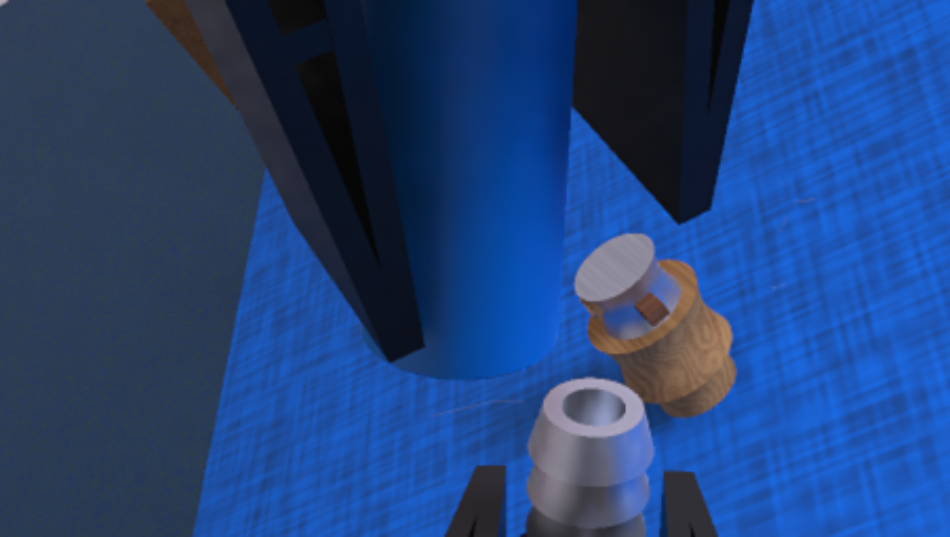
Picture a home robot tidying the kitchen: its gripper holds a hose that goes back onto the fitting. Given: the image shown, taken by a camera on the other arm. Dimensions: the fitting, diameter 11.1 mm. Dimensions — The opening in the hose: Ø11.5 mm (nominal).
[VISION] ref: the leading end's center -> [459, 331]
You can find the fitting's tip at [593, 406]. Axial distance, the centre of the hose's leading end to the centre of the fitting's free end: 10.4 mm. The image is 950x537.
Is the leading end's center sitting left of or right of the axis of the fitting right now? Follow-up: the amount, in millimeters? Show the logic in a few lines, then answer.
Leading end at [459, 331], fitting at [593, 406]
Gap along the axis ≈ 10.4 mm
Pushed straight on, it lands at [460, 437]
Its miss has a component of 132.4 px left
Scale that way ≈ 11.84 px/mm
Offset = 132.4 / 11.84 = 11.2 mm
Answer: Left, 11.2 mm

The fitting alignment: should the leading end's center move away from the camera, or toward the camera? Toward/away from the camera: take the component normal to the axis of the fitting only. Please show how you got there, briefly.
Leading end at [459, 331], fitting at [593, 406]
Gap along the axis ≈ 10.4 mm
Pushed straight on, it lands at [460, 437]
Its miss has a component of 35.0 px toward the camera
Scale that way ≈ 6.99 px/mm
Offset = 35.0 / 6.99 = 5.0 mm
Answer: Away

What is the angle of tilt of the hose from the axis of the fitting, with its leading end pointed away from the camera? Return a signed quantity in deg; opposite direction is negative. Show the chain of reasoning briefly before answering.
If it were straight, the hose would be seen about 57° from end-on
It's seen about 61° from end-on
Its back end leans 61 - 57 = 4° away from the camera, so its leading end points toward the camera
Answer: -4
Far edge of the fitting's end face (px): [592, 378]
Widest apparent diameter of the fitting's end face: 101 px
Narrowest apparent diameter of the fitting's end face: 58 px
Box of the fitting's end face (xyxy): [543, 378, 643, 437]
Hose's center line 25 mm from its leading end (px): [463, 11]
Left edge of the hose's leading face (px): [361, 327]
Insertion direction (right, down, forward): [-0.03, 0.77, 0.63]
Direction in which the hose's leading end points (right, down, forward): [-0.04, 0.81, 0.58]
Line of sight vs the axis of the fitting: 55 deg
